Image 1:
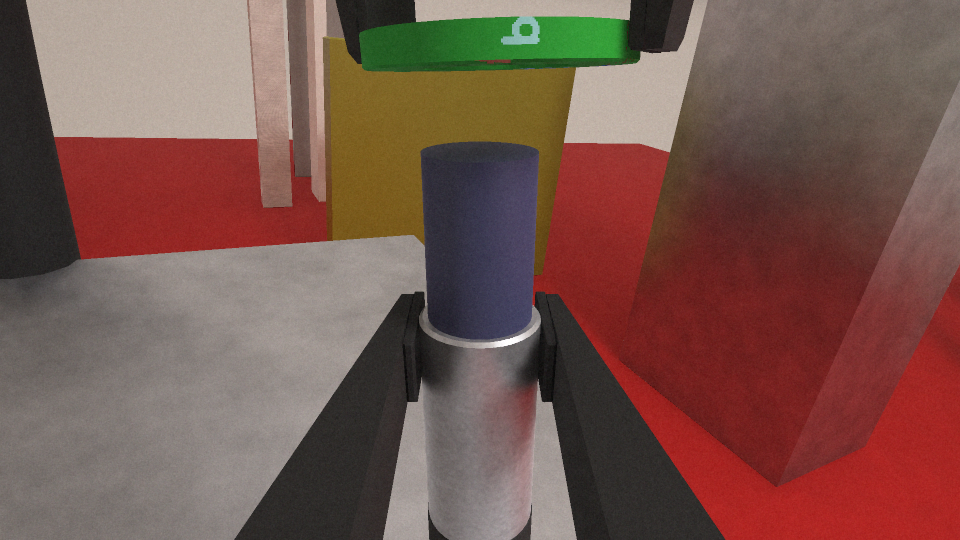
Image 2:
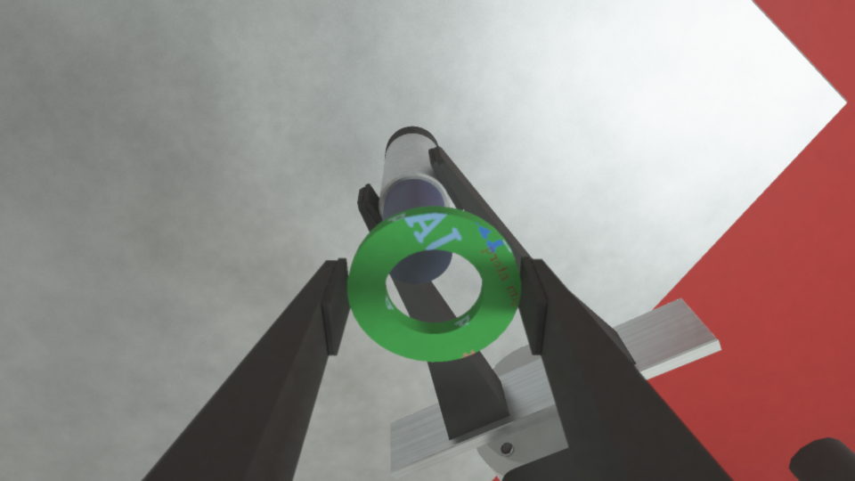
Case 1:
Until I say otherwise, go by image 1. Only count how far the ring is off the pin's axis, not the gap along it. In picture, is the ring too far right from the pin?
Yes

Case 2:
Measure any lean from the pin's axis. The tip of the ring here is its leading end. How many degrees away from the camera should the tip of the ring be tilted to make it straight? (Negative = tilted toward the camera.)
3°

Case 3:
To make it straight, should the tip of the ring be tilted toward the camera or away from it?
The tip should be tilted 3° away from the camera.

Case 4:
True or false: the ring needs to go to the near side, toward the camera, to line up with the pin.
False

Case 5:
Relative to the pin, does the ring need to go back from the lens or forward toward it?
Back from the lens, 3 mm.

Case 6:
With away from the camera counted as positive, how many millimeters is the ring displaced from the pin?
-3 mm
